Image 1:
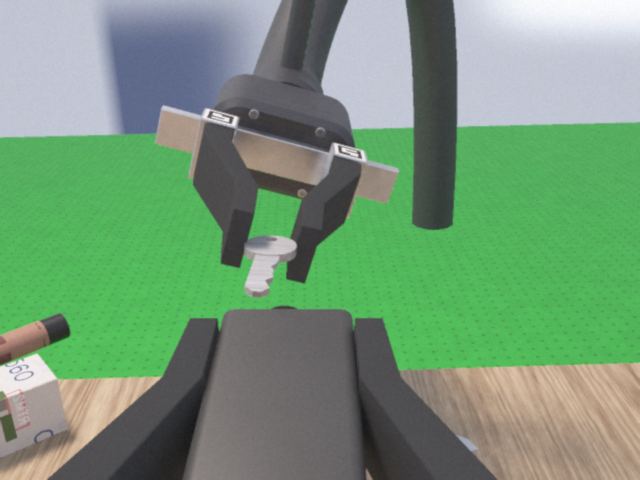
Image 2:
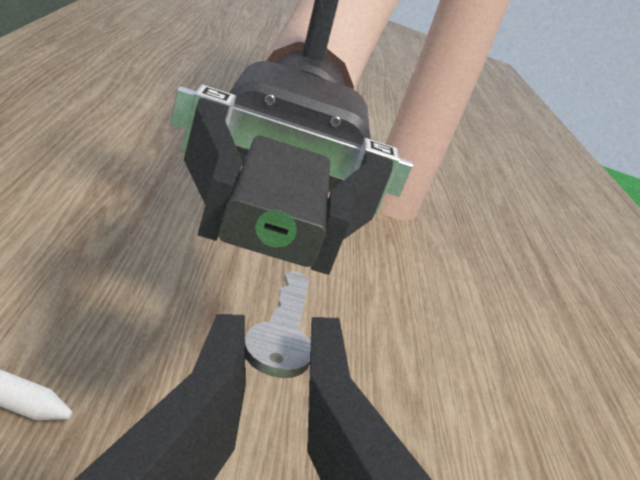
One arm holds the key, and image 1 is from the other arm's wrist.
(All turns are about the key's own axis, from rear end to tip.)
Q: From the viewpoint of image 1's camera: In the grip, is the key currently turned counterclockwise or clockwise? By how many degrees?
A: 13° counterclockwise

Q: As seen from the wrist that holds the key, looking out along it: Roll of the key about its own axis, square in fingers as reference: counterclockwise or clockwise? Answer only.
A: Clockwise
